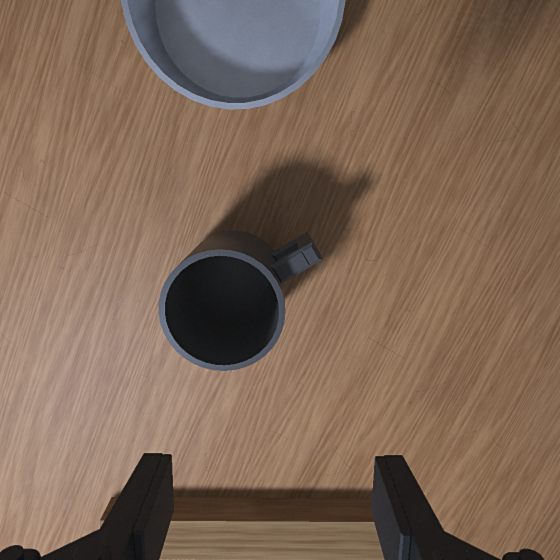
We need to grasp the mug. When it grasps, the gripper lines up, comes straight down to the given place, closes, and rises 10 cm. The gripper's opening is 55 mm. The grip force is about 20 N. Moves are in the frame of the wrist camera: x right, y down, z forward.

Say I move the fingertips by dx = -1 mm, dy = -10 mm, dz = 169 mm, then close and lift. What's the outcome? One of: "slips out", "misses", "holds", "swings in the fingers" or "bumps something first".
bumps something first

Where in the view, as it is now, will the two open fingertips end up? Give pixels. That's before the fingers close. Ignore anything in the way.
(231, 352) and (318, 353)
